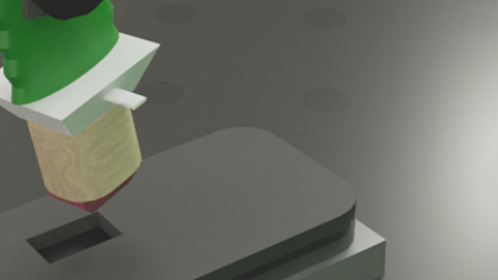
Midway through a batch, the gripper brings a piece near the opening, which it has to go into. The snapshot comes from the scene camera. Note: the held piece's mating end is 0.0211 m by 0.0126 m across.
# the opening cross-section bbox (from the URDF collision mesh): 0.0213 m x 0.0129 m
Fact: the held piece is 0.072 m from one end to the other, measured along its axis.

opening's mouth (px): (74,236)
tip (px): (99,193)
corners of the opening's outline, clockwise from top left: (25,239), (97,211), (123,234), (49,264)
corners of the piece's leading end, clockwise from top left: (69,203), (105,173), (128,182), (92,213)
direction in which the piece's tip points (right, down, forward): [0.19, 0.80, 0.57]
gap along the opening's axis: 10.2 mm
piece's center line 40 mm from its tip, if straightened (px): (85,50)
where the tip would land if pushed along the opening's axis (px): (102,226)
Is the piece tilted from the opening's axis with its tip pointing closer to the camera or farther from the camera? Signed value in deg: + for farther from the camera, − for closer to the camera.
4
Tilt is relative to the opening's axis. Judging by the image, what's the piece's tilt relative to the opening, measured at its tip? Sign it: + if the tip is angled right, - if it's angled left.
7°
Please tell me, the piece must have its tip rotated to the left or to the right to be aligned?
To the left.
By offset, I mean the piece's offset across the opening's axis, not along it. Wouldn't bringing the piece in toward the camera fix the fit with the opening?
Yes
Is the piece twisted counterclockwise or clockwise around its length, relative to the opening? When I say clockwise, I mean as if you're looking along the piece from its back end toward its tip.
counterclockwise
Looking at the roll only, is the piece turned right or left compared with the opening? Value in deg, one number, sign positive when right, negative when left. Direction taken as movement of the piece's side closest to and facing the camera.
17
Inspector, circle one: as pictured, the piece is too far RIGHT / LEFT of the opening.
Right
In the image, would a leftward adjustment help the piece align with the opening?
Yes
